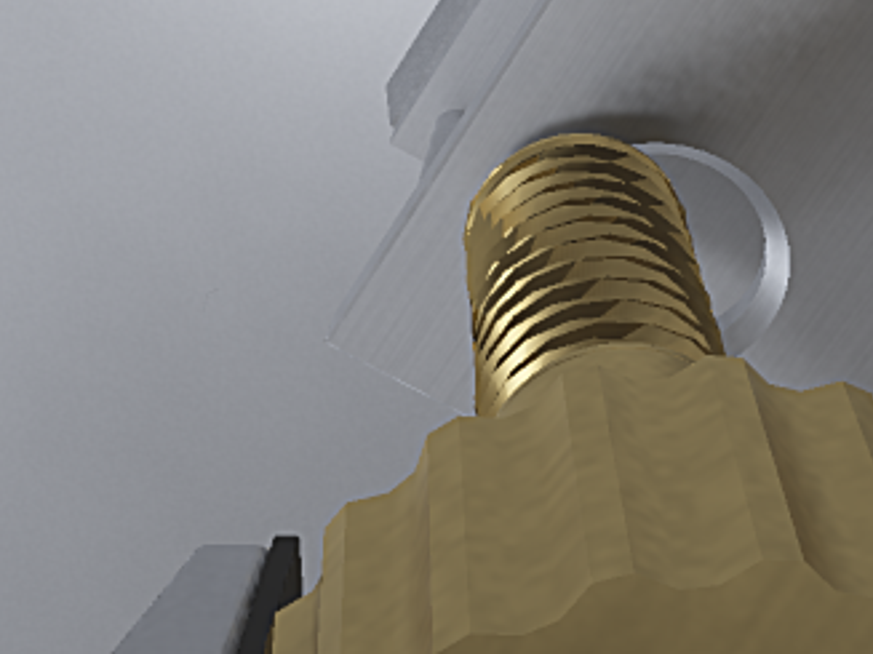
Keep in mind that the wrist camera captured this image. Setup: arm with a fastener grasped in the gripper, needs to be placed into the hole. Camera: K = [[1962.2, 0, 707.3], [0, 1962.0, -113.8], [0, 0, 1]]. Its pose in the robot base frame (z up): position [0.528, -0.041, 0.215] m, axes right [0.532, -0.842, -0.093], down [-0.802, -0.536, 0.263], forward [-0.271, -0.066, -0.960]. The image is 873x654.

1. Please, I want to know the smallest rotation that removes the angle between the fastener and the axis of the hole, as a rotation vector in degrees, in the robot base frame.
[-7, -4, -1]
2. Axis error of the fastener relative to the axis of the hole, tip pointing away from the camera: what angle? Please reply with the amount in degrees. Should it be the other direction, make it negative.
0.8
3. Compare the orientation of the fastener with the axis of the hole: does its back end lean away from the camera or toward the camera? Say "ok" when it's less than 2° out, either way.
ok
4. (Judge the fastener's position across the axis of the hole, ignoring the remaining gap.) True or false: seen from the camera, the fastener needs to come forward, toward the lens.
False
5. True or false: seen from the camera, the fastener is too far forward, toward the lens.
True
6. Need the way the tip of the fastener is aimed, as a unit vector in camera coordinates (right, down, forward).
[-0.15, -0.32, 0.94]
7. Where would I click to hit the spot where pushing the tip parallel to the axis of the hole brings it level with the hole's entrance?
[576, 213]
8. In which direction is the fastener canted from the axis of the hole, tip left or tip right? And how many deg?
left, 8.2°
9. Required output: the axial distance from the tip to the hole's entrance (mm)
3 mm
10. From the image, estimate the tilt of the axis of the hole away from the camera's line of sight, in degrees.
29.8°
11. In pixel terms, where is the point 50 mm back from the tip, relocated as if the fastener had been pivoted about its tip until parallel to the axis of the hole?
[530, 602]
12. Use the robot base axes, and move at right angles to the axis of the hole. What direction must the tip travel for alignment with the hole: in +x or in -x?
-x
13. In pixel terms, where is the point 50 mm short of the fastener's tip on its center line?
[640, 596]
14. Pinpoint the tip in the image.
[574, 228]
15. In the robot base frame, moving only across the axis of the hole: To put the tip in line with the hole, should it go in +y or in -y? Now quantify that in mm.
-y, 9 mm
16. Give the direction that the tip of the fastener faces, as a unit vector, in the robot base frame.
[-0.08, 0.23, -0.97]
